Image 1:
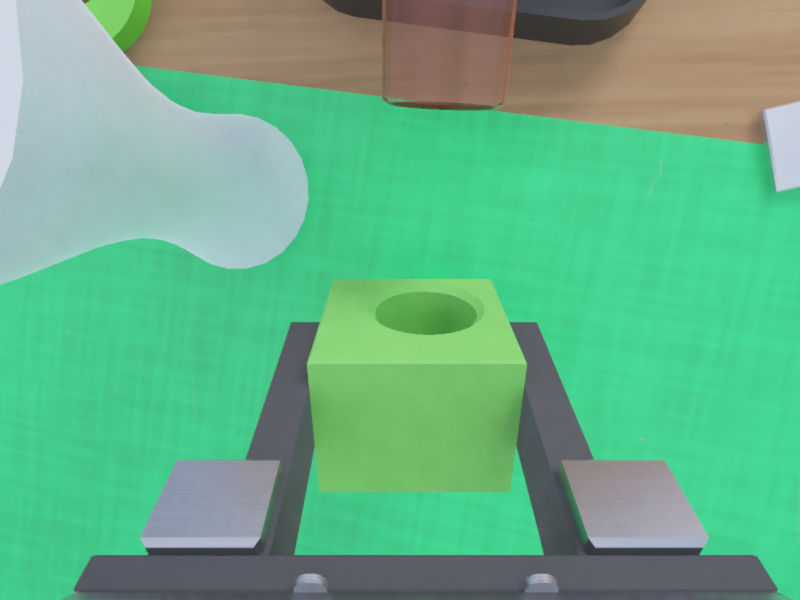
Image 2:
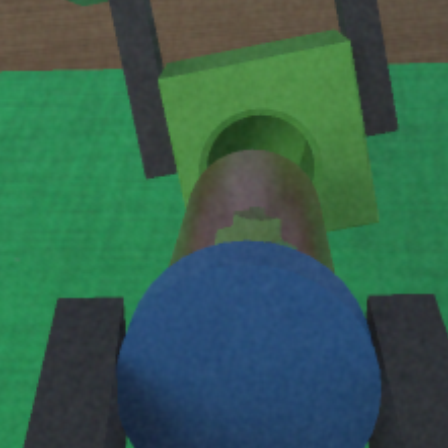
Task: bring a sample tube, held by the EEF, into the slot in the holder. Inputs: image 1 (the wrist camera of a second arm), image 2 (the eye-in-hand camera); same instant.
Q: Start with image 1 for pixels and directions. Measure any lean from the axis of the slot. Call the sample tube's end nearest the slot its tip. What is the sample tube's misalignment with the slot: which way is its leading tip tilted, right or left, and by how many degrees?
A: Left, 2 degrees
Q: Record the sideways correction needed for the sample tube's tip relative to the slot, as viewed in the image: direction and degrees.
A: Right, 2°
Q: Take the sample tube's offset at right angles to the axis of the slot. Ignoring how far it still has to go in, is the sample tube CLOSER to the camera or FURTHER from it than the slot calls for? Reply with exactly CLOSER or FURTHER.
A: CLOSER
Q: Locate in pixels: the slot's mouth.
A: [425, 306]
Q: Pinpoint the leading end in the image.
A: [442, 105]
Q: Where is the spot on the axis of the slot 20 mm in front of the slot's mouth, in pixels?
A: [427, 236]
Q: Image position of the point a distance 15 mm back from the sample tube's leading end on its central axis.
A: [447, 29]
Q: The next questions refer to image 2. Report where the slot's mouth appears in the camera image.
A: [260, 170]
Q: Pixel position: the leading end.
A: [253, 213]
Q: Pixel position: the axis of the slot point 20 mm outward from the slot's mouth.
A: [263, 188]
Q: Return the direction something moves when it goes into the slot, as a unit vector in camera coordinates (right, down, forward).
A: [0.03, -0.27, 0.96]
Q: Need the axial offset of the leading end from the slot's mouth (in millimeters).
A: 51.6 mm
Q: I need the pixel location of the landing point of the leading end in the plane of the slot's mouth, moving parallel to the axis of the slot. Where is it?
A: [249, 162]
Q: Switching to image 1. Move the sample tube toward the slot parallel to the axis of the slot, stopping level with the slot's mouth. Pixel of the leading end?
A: [435, 310]
